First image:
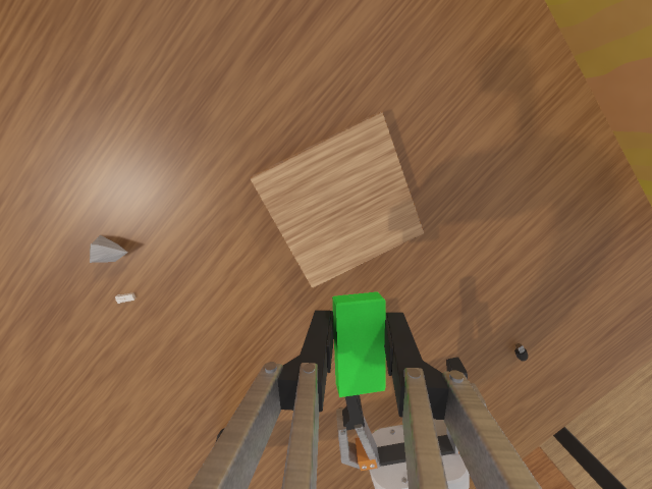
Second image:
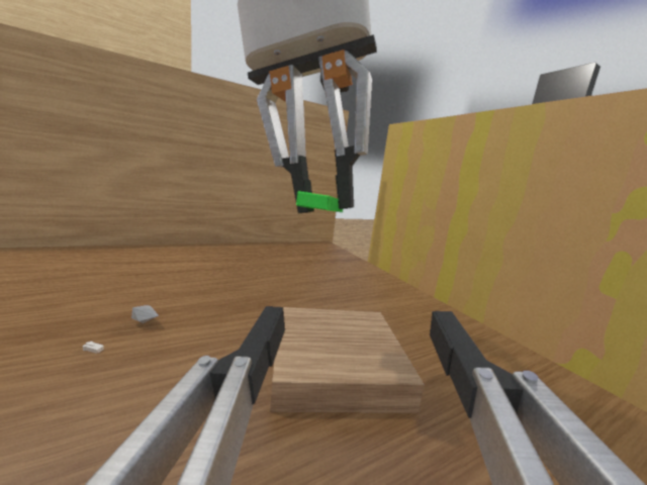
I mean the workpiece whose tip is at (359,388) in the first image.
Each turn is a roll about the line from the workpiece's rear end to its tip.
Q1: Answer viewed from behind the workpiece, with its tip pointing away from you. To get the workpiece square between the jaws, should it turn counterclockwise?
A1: No

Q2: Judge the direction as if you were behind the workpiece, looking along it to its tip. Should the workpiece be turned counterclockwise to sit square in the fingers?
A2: No

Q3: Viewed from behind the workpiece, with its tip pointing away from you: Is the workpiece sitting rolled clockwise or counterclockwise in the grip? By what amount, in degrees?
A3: Counterclockwise, 14 degrees
